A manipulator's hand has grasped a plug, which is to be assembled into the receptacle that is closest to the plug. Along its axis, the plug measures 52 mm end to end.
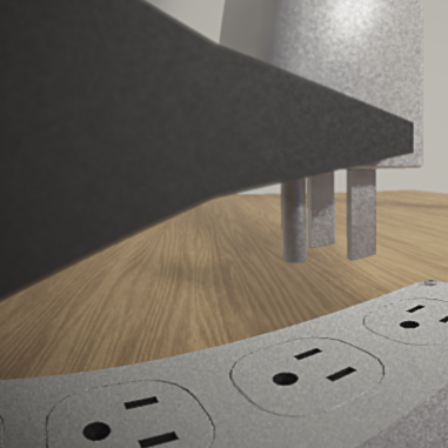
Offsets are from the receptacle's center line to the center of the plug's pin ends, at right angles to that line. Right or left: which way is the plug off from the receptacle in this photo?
It's off to the right.
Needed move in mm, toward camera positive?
-5.3 mm
